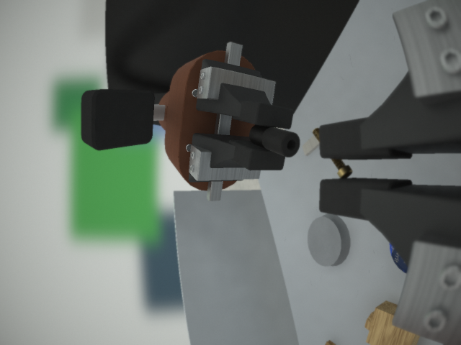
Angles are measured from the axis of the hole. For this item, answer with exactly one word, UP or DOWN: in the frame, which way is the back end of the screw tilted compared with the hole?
DOWN

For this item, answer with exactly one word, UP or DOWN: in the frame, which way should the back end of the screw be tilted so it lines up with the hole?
UP

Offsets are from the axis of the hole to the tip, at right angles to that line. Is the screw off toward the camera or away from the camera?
toward the camera

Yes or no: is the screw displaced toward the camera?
Yes

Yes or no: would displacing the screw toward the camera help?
No

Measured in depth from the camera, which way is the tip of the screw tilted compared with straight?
Toward the camera

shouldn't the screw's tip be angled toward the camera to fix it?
no

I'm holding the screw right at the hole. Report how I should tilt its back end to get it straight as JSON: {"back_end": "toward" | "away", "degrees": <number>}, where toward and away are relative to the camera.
{"back_end": "toward", "degrees": 6}

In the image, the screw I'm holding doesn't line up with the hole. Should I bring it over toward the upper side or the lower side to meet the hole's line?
lower
